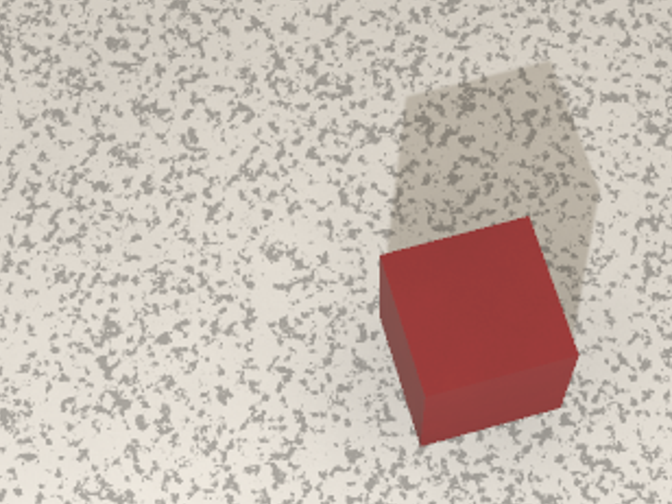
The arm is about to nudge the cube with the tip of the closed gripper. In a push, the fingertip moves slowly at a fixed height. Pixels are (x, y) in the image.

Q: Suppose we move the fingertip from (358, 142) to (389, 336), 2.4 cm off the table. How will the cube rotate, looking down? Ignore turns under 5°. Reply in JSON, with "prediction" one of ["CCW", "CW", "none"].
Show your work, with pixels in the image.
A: In the image, it goes mostly down.
The center of mass is at (473, 334). Projected to the push's height, it's at (474, 324).
The push's line passes left of the center of mass.
Pushing down, left of the center of mass, turns it counterclockwise.
Answer: {"prediction": "CCW"}
